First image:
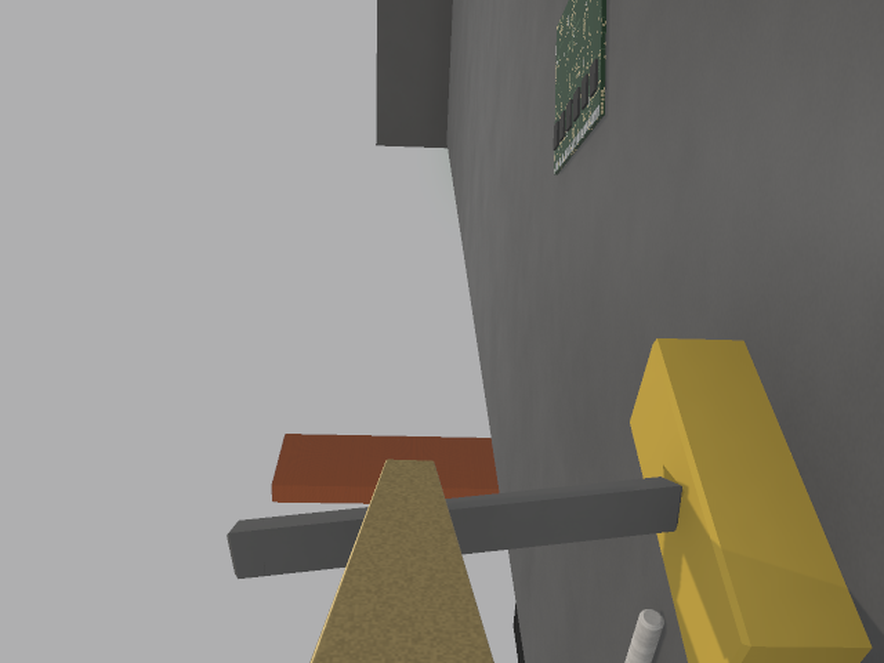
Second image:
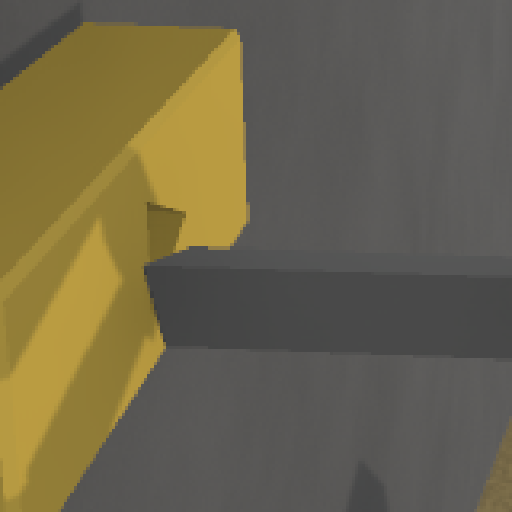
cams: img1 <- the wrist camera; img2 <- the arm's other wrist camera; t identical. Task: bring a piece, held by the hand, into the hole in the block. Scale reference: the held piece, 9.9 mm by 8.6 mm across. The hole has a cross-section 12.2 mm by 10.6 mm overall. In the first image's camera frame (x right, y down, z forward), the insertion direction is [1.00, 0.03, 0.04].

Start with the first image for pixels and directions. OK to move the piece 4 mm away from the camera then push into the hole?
Not yet. Swing the piece's rear end 6.7° up in the image, pivoting on its leading end. Roll it 13.5° clockwise, as seen from its rear end. Then make that move, and guide it straight in.
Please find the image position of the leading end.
(674, 497)
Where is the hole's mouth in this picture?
(671, 496)
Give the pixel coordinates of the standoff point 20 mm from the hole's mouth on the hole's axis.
(557, 494)
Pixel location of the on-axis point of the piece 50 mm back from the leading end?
(381, 528)
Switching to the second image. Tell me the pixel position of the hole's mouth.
(162, 244)
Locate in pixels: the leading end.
(162, 285)
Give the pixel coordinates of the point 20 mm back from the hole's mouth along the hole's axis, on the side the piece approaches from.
(371, 251)
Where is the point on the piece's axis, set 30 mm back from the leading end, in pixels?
(472, 296)
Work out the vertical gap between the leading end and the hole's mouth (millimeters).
1 mm
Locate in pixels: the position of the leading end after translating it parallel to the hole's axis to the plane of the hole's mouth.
(155, 285)
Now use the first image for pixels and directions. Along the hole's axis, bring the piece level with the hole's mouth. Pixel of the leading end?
(678, 497)
